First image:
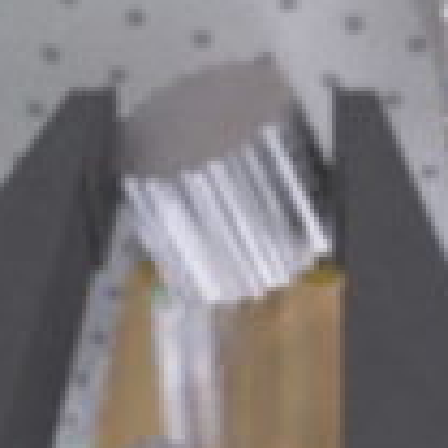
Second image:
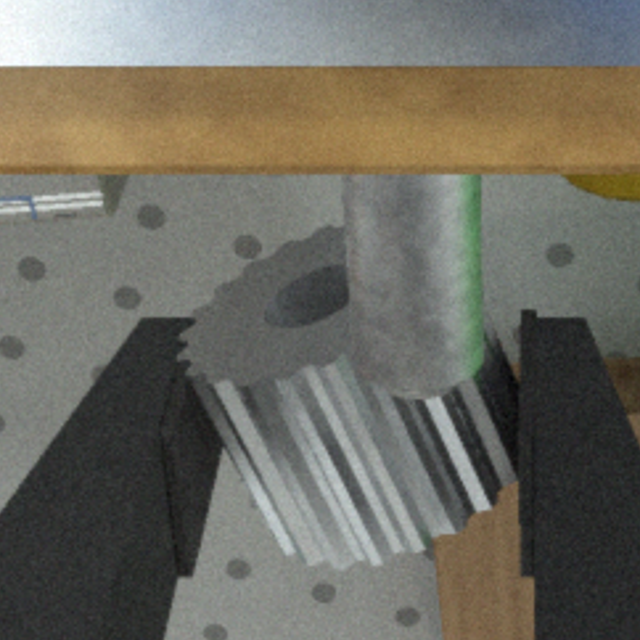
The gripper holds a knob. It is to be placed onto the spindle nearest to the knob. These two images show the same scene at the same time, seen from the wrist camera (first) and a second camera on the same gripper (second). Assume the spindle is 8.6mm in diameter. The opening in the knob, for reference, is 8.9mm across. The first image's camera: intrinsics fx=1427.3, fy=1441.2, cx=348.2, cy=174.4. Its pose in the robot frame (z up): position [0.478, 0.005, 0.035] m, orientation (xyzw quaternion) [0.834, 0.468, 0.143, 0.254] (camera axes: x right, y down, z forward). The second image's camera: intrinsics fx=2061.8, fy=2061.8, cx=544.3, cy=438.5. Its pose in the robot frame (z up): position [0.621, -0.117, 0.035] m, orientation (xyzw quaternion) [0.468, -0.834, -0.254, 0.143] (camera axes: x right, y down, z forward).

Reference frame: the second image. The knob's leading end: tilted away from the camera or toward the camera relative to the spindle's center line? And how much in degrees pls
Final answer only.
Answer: 2° away
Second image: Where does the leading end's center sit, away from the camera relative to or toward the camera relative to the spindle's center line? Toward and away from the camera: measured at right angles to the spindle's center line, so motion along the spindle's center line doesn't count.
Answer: Toward
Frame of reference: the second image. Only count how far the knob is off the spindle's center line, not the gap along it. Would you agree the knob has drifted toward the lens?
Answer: Yes
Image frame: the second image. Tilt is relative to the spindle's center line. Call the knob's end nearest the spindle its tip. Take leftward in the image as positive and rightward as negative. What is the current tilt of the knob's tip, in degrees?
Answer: 20°
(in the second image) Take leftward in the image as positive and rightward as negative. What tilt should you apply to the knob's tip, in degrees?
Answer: -20°
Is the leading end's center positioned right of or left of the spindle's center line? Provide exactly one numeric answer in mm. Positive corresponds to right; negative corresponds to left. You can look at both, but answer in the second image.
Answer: -10
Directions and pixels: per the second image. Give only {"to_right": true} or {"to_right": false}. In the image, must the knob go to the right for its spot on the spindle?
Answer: {"to_right": true}
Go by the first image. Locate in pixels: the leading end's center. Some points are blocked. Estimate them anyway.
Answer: (254, 238)
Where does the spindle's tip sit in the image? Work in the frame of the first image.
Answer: (181, 280)
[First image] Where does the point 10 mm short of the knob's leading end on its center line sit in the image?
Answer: (222, 174)
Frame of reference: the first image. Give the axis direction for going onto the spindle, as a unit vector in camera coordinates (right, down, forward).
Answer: [0.00, 0.83, 0.56]
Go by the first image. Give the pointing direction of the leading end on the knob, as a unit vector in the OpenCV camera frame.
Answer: [0.34, 0.78, 0.53]
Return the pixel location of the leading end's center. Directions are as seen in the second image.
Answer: (315, 295)
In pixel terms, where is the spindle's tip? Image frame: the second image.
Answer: (439, 167)
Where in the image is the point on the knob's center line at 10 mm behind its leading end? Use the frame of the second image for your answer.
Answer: (364, 396)
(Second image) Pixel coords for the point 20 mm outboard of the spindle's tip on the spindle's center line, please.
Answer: (446, 384)
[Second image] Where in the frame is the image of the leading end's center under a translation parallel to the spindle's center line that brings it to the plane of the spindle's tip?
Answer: (308, 188)
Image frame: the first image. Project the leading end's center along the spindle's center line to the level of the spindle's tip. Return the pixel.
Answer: (256, 298)
